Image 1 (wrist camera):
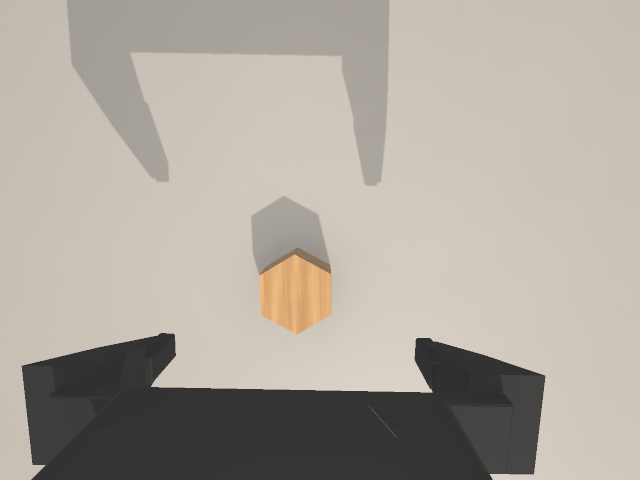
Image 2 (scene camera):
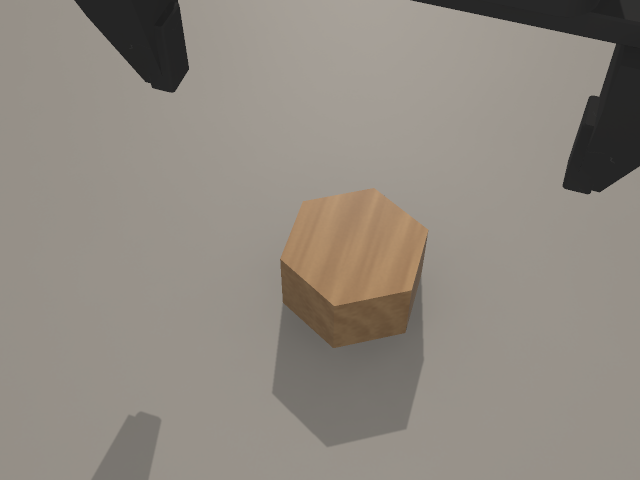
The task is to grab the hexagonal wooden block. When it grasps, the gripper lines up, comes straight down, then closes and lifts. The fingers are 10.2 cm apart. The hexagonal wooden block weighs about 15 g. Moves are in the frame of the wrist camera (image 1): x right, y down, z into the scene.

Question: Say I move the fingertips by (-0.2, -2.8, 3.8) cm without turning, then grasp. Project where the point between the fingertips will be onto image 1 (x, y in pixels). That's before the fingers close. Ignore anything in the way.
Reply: (296, 274)

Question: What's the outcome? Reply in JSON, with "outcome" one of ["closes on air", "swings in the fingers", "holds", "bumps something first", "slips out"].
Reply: {"outcome": "holds"}
